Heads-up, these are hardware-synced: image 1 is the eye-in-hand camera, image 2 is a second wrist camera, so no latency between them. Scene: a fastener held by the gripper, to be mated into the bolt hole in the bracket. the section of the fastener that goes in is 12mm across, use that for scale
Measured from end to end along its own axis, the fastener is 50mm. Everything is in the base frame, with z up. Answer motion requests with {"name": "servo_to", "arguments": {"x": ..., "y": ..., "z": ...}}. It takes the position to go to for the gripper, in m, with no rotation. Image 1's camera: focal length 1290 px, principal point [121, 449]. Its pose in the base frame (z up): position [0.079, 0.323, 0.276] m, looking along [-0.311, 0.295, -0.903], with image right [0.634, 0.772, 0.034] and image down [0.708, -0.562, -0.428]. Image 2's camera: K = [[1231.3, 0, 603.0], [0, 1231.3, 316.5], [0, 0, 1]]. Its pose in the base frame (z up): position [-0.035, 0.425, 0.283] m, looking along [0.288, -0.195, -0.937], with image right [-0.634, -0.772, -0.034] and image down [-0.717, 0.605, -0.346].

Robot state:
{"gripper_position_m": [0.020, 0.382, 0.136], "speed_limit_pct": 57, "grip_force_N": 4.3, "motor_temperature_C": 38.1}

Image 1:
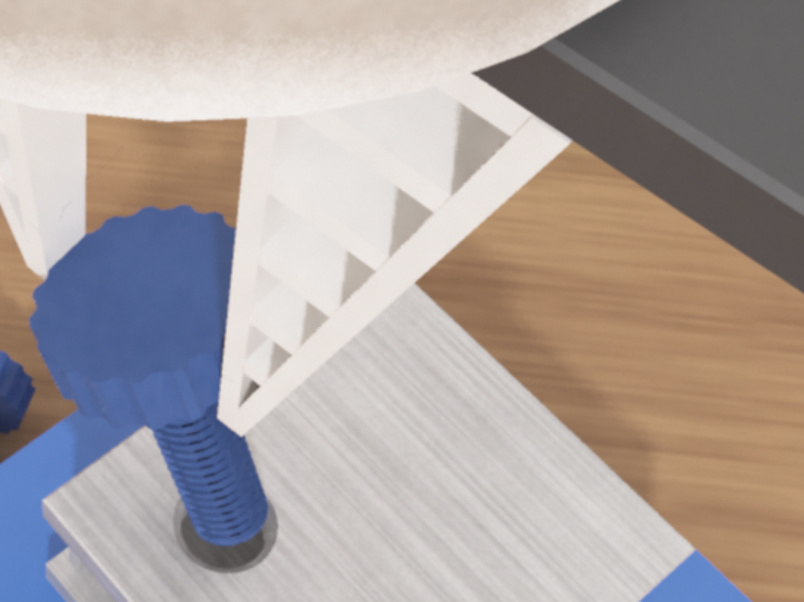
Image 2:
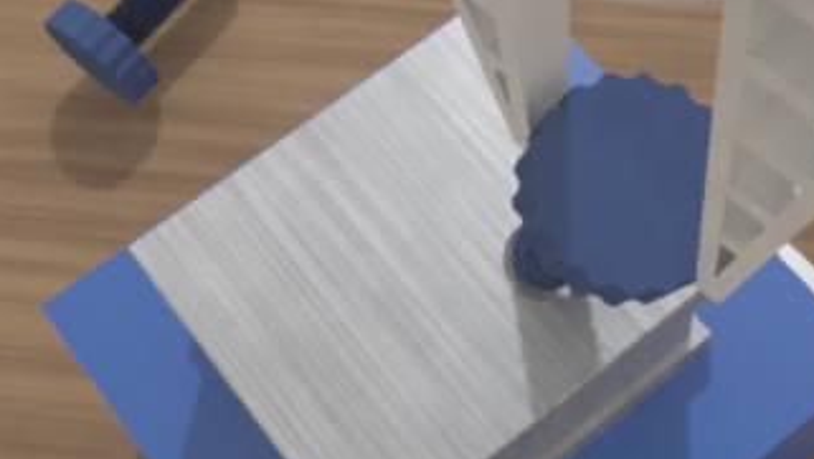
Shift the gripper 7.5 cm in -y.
{"name": "servo_to", "arguments": {"x": 0.020, "y": 0.307, "z": 0.136}}
